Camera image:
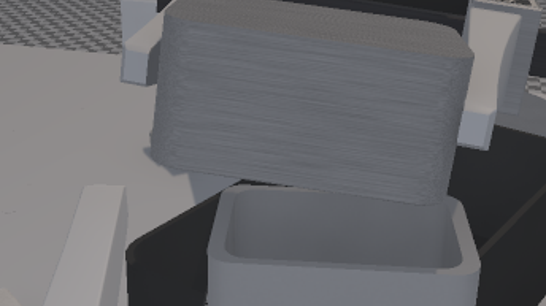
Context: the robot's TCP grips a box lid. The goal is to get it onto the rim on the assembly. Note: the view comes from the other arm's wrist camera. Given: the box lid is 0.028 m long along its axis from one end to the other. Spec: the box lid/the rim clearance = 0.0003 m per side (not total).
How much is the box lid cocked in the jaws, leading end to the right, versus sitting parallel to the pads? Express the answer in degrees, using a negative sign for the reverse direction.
0
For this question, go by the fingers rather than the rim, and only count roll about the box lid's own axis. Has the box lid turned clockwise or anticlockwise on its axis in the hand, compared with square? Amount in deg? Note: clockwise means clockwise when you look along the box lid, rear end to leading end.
8° anticlockwise
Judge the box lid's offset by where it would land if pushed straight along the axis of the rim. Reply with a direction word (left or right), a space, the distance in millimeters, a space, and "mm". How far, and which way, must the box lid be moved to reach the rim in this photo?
right 9.4 mm
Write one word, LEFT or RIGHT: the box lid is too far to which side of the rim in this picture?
LEFT
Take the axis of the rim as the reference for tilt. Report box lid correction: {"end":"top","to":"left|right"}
{"end":"top","to":"left"}
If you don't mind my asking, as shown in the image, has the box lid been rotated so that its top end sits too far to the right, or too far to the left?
Its top end sits 6° too far to the right.
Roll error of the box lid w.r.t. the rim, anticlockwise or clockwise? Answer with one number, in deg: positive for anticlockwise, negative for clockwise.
-1
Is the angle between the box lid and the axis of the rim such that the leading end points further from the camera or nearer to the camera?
Nearer
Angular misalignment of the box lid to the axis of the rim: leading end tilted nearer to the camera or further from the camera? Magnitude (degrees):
6° nearer
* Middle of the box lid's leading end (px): [298, 155]
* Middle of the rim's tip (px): [341, 225]
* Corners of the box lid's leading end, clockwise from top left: [177, 111], [427, 147], [450, 210], [143, 164]
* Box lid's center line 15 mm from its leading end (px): [309, 84]
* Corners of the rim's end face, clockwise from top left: [223, 183], [459, 194], [484, 276], [204, 261]
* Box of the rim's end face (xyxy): [204, 183, 484, 276]
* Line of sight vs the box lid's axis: 72°
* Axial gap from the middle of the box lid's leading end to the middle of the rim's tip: 15.3 mm
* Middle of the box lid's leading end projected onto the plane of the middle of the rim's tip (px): [296, 221]
